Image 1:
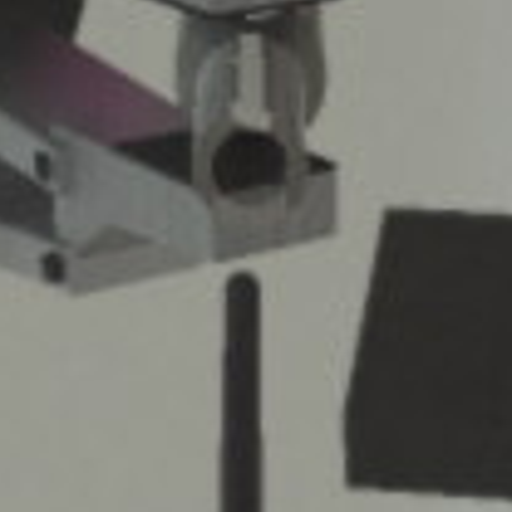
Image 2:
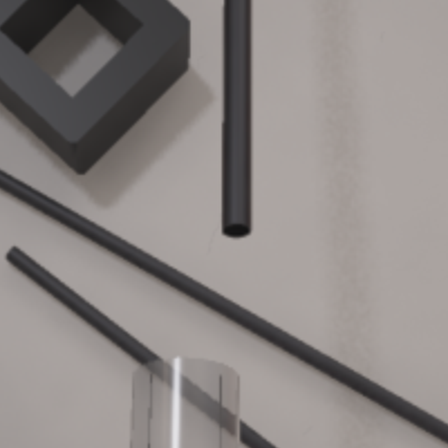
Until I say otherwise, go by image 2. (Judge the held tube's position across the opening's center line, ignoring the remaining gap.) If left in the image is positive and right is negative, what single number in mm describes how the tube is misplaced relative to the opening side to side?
-6.7 mm

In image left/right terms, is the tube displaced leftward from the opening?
No

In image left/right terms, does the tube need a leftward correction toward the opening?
Yes
